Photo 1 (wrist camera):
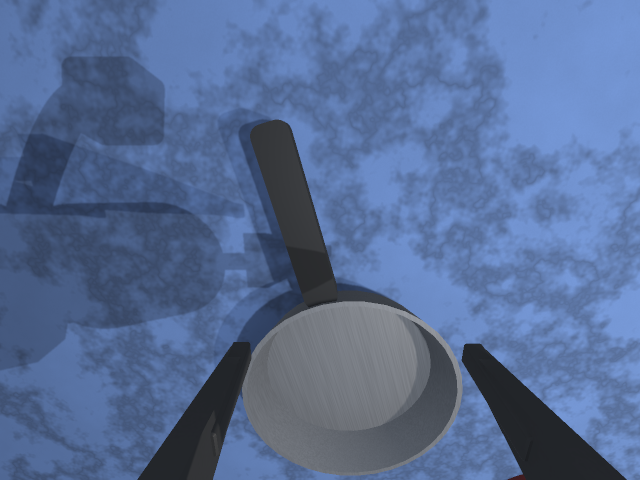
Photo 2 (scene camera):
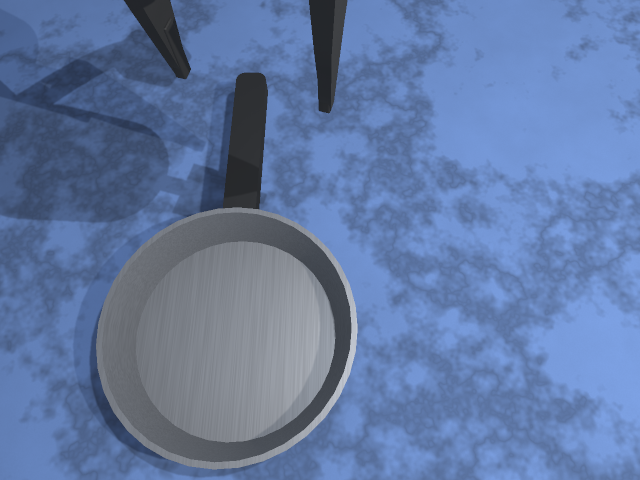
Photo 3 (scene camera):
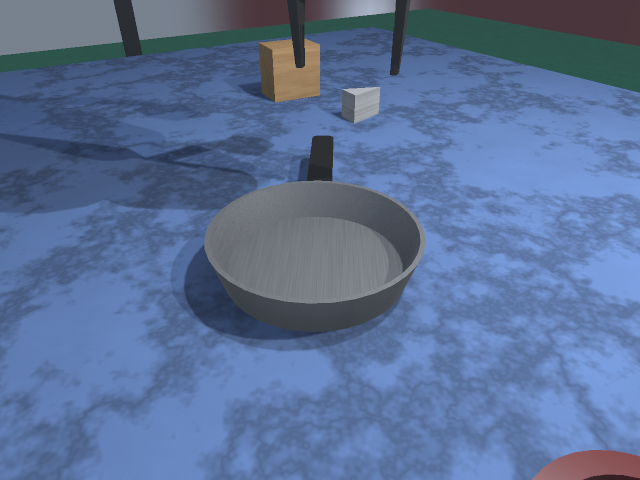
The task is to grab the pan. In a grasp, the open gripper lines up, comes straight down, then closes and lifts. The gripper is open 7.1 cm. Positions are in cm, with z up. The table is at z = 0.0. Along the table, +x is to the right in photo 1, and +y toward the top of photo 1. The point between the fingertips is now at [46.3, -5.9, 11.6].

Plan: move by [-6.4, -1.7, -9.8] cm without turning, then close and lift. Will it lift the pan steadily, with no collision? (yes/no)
no

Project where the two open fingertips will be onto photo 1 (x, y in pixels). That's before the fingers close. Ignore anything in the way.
[191, 273] and [297, 273]
